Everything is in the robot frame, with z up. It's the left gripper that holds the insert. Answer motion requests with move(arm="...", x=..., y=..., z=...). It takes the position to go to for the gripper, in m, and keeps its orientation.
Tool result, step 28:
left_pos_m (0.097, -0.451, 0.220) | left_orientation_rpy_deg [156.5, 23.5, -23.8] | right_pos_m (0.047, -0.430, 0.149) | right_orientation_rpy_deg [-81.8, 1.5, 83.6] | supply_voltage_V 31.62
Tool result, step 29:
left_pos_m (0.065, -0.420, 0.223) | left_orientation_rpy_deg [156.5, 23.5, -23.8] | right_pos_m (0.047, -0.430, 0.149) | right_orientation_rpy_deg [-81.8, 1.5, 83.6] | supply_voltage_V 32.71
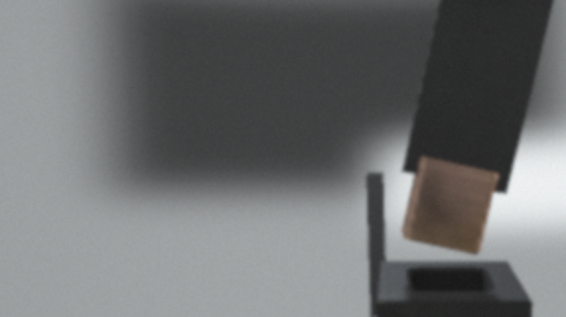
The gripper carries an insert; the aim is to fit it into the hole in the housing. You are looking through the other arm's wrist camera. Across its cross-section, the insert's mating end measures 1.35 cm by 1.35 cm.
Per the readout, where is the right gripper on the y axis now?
-0.430 m
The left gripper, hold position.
move(arm="left", x=0.065, y=-0.420, z=0.223)
